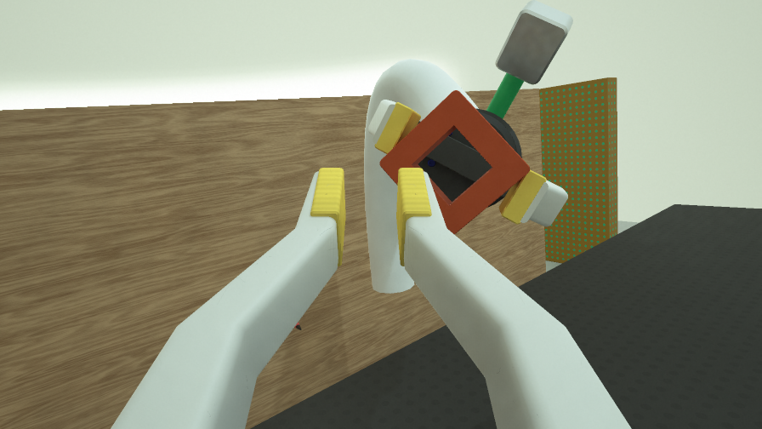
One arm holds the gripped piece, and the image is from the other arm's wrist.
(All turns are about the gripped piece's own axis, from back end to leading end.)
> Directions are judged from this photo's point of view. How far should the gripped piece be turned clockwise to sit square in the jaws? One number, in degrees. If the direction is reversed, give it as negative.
-19

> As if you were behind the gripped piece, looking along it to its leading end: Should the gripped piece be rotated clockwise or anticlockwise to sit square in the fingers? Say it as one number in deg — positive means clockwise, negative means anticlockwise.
19

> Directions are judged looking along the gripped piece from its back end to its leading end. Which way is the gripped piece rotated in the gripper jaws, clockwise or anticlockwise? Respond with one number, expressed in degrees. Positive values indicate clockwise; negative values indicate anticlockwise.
-19
